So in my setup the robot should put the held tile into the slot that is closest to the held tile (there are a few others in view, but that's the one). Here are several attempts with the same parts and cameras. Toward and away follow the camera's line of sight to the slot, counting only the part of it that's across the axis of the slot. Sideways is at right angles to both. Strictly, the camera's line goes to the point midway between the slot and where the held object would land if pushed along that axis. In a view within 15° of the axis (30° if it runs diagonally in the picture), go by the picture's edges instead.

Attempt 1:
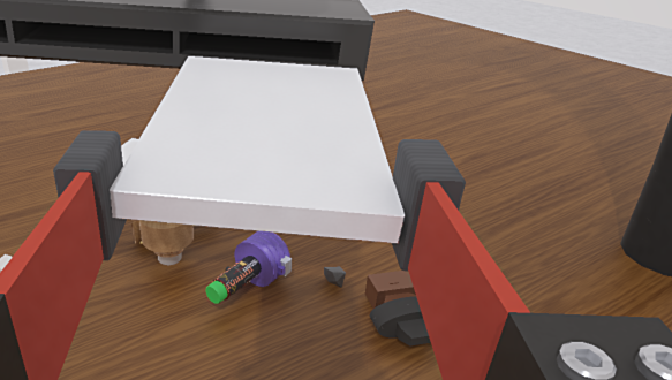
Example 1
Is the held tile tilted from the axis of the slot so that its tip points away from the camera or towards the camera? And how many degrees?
0°
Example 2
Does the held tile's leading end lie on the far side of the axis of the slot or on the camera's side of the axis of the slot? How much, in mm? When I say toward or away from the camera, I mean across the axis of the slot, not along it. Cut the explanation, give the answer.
3.1 mm to the far side
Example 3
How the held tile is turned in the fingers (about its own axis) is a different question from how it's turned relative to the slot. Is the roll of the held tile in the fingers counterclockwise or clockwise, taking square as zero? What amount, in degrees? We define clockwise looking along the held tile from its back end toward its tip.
2° clockwise
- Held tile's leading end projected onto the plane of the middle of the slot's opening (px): [271, 56]

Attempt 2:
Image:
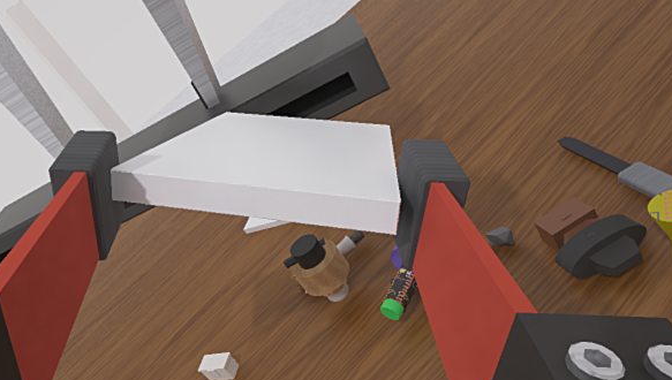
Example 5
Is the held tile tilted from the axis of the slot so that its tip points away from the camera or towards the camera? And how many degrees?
16° away
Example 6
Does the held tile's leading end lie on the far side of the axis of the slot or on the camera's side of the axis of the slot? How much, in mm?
3.3 mm to the camera's side
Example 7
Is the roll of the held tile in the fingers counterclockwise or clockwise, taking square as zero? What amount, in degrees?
1° clockwise
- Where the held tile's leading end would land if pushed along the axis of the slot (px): [301, 107]

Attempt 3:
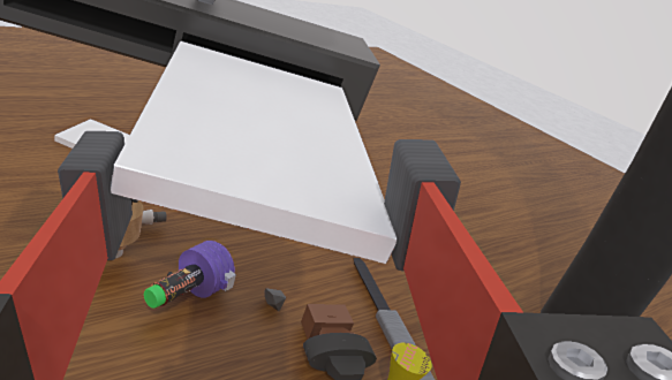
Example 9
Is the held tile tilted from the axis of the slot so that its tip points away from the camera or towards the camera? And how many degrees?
0°
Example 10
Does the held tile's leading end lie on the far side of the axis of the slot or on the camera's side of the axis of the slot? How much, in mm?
0.2 mm to the camera's side
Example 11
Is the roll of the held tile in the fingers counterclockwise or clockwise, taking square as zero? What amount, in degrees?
15° clockwise
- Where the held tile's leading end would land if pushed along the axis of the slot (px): [260, 66]

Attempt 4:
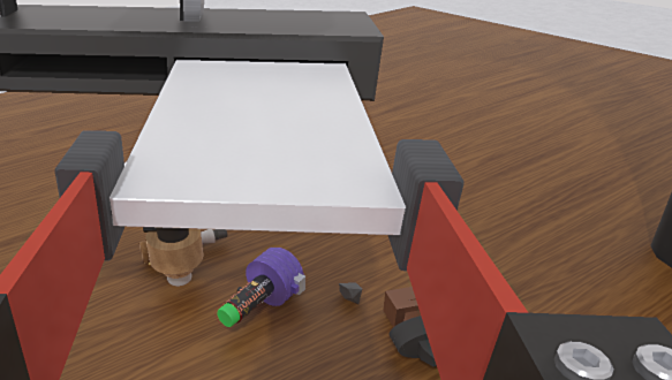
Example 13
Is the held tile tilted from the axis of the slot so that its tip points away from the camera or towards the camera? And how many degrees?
0°
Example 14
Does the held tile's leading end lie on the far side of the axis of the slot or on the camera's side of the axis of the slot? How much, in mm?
0.0 mm
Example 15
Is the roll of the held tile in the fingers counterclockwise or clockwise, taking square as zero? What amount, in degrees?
0°
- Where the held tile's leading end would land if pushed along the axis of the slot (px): [260, 71]

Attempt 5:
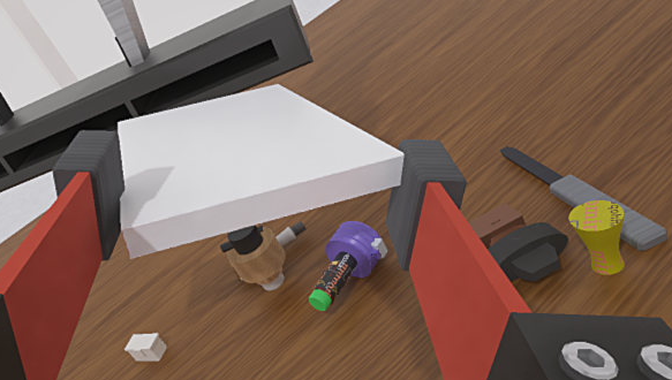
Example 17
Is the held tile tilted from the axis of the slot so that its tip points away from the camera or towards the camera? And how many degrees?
14° away
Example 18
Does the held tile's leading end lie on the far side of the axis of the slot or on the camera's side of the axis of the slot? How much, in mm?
3.9 mm to the far side
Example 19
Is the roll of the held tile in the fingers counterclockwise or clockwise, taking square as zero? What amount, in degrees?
12° counterclockwise
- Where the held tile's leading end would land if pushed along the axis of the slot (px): [206, 92]

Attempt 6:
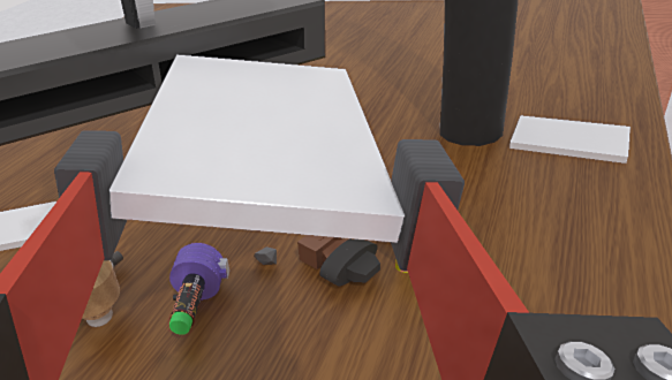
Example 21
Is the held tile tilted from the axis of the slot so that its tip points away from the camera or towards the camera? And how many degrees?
27° away
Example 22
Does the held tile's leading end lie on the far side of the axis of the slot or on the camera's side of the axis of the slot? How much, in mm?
2.2 mm to the far side
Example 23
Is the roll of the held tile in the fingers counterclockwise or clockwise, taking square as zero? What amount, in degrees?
4° clockwise
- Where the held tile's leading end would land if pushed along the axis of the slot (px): [239, 61]

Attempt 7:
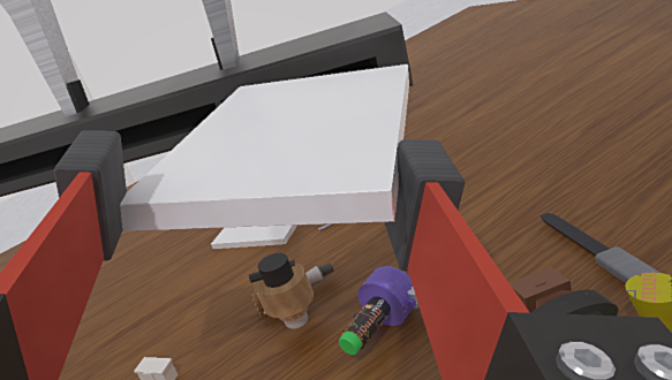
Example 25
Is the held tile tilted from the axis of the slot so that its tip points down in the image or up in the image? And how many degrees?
2° up
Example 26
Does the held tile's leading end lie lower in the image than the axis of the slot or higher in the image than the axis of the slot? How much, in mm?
5.9 mm higher
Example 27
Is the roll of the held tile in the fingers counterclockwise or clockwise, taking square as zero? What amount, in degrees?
13° counterclockwise
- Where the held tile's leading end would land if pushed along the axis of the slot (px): [318, 74]

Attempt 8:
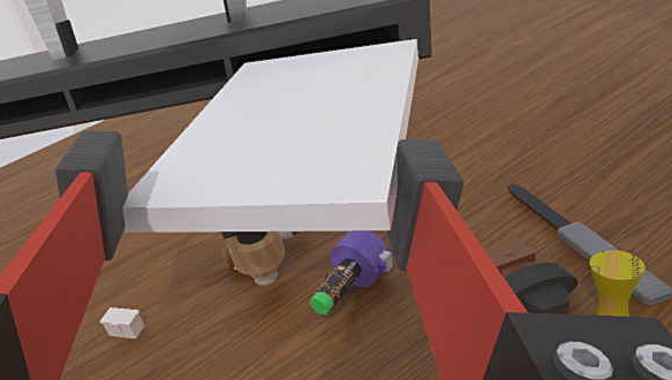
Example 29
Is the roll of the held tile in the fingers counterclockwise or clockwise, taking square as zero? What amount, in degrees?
15° counterclockwise
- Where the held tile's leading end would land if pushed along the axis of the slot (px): [323, 50]
